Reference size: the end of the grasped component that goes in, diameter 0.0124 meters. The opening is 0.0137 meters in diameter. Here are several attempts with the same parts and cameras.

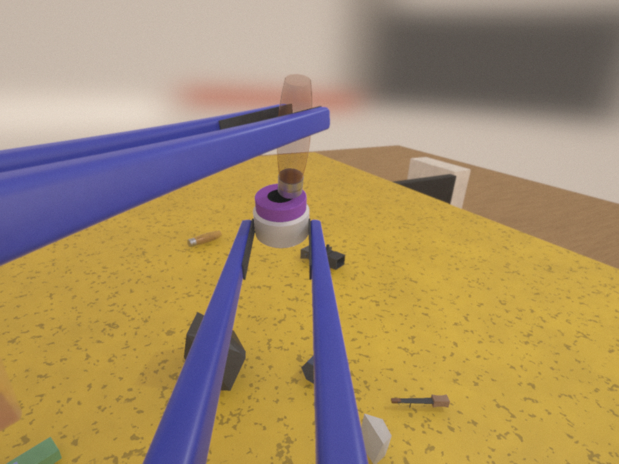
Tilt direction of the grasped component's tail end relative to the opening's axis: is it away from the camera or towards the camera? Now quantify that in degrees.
towards, 11°
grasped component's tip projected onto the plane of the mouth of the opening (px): (290, 197)
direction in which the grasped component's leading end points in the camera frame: [-0.08, 0.67, 0.73]
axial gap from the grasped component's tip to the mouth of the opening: 4.0 mm

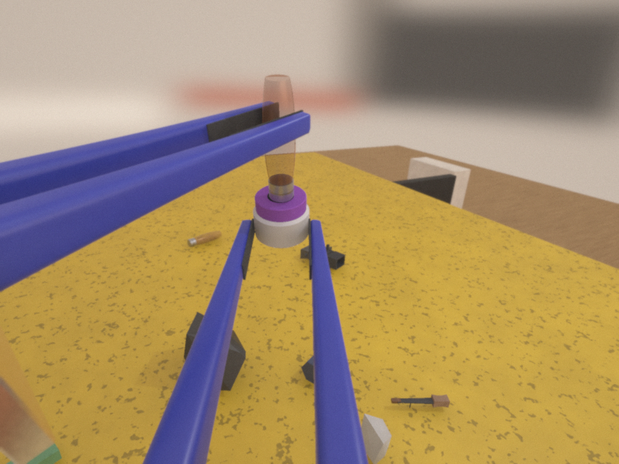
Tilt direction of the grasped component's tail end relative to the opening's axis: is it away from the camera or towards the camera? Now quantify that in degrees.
towards, 1°
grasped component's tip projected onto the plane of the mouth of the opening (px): (281, 198)
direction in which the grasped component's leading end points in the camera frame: [-0.01, 0.79, 0.61]
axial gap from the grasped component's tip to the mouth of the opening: 1.5 mm

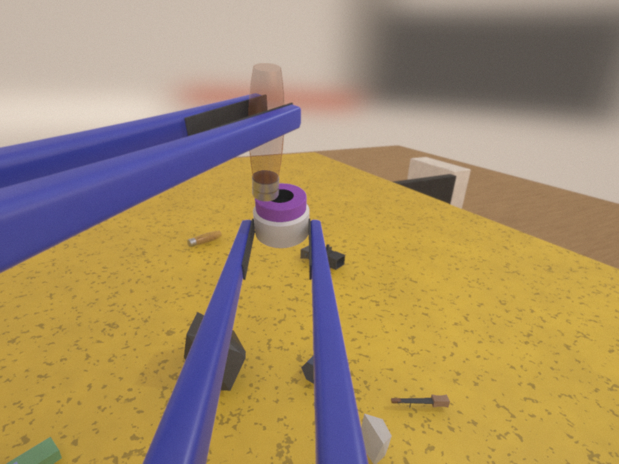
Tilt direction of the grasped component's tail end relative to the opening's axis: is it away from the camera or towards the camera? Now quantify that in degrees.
towards, 4°
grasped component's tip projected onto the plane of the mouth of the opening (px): (266, 209)
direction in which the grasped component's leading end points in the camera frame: [-0.08, 0.76, 0.64]
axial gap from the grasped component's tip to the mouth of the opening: 8.7 mm

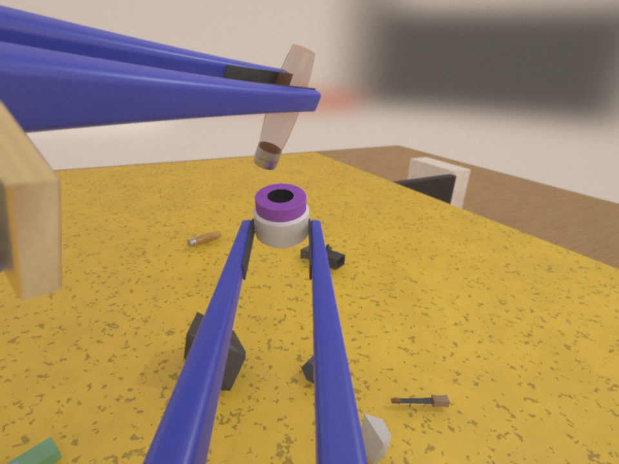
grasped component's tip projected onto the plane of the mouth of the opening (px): (266, 186)
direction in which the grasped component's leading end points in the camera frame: [-0.35, 0.76, 0.54]
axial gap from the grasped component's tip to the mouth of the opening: 13.3 mm

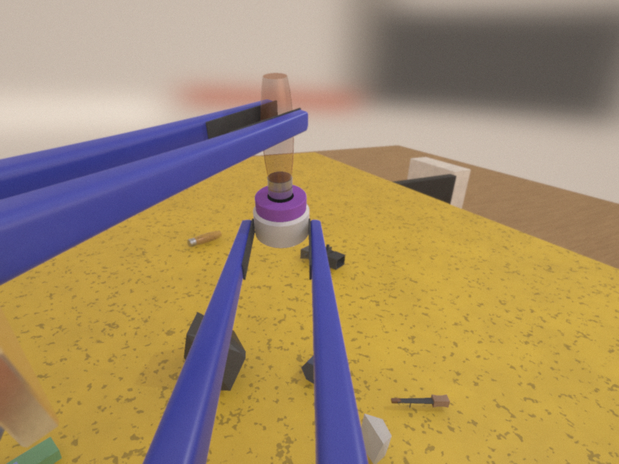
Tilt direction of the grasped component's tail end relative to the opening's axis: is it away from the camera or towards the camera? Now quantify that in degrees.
0°
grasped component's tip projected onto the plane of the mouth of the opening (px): (280, 195)
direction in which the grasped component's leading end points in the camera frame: [0.00, 0.80, 0.60]
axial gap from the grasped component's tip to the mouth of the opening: 1.4 mm

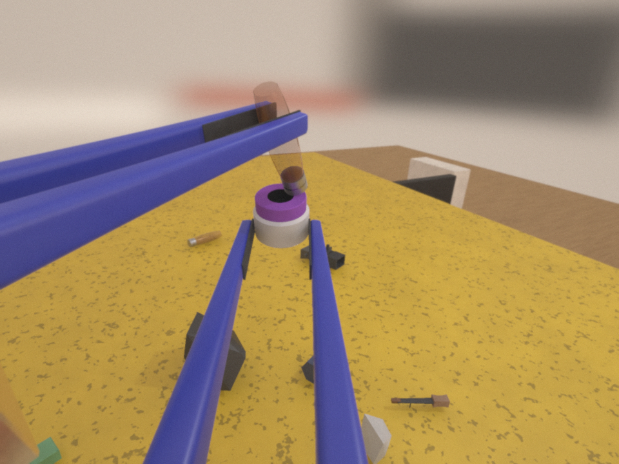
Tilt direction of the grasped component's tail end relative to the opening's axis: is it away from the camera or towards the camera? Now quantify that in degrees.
towards, 15°
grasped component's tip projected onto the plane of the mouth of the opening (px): (296, 190)
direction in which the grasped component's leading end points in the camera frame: [0.20, 0.60, 0.78]
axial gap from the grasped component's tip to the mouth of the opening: 2.1 mm

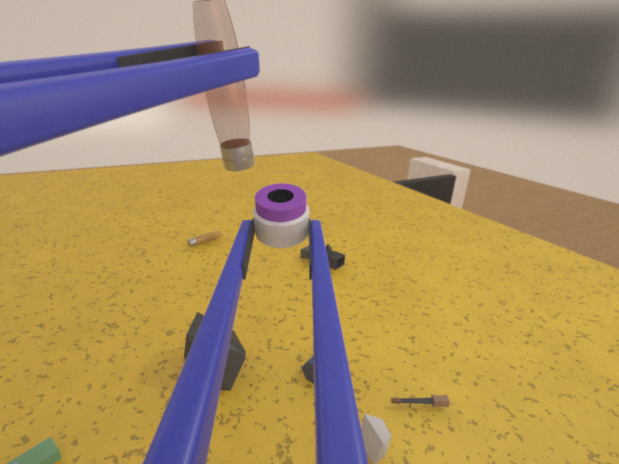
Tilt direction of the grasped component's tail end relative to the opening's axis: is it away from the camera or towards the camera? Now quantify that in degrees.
away, 5°
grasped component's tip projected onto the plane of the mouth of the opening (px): (246, 226)
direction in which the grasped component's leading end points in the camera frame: [0.08, 0.84, 0.53]
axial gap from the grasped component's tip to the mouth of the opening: 30.3 mm

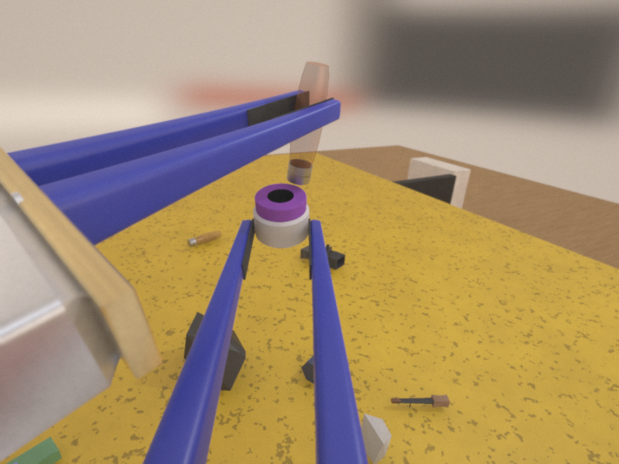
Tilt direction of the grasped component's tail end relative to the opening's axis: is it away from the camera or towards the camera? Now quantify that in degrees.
away, 4°
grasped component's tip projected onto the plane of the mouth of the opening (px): (298, 186)
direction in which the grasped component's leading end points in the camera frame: [-0.16, 0.84, 0.53]
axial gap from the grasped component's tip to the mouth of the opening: 4.0 mm
